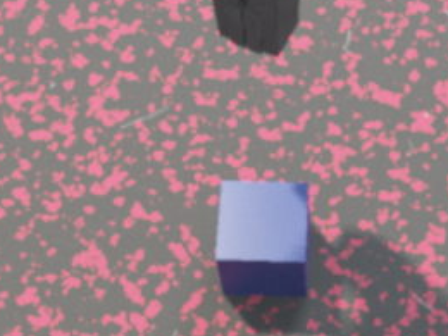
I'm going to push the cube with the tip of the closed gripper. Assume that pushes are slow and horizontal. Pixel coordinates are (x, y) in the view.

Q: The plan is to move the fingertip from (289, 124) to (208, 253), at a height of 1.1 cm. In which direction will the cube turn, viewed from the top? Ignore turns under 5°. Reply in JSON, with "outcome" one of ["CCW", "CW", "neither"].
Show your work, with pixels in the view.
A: In the view, it goes mostly down.
The center of mass is at (265, 239). Projected to the push's height, it's at (265, 245).
The push's line passes left of the center of mass.
Pushing down, left of the center of mass, turns it counterclockwise.
Answer: {"outcome": "CCW"}
